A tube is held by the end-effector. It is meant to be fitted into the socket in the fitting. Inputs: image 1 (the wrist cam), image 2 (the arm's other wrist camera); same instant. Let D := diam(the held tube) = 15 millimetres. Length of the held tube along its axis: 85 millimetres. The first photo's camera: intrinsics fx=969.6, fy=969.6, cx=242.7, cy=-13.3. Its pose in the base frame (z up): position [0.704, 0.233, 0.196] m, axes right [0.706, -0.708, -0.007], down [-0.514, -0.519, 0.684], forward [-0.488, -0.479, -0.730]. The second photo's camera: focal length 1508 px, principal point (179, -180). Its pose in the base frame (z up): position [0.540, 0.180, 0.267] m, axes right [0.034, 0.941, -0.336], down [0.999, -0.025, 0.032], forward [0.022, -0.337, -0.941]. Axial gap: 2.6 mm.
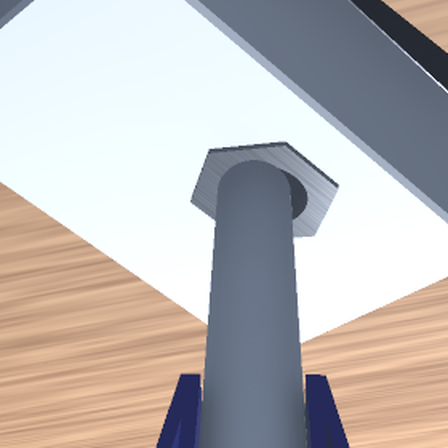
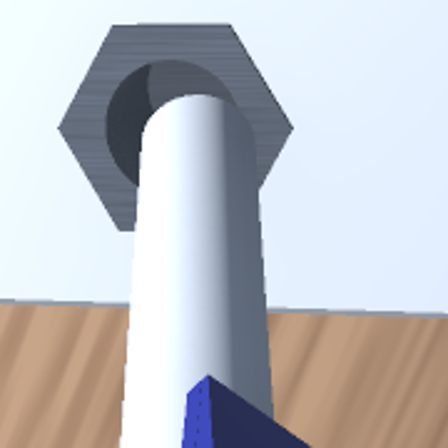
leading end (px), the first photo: (253, 192)
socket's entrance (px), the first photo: (263, 196)
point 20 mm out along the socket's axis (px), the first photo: (252, 275)
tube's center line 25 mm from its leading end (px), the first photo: (253, 264)
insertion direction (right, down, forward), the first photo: [0.12, -0.60, 0.79]
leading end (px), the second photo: (198, 145)
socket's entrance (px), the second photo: (173, 129)
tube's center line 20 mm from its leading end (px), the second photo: (198, 232)
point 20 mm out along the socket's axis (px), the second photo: (141, 167)
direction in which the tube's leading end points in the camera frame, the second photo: [0.01, -0.31, 0.95]
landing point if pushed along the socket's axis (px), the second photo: (202, 140)
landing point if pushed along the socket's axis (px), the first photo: (255, 182)
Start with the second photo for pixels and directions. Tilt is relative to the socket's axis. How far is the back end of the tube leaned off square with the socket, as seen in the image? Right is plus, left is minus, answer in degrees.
10°
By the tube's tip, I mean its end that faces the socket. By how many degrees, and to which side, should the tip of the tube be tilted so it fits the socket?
10° to the right
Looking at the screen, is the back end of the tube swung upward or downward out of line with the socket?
downward
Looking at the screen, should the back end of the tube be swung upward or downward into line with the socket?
upward
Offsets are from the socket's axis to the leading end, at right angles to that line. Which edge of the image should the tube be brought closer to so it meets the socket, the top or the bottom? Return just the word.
top
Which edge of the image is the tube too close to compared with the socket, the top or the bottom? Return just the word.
bottom
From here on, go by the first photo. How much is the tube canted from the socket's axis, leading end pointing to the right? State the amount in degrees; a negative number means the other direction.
-4
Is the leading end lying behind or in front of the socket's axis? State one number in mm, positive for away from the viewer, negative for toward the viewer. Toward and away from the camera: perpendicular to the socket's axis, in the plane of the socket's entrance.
-4
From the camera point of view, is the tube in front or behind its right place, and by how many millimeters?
In front, 4 mm
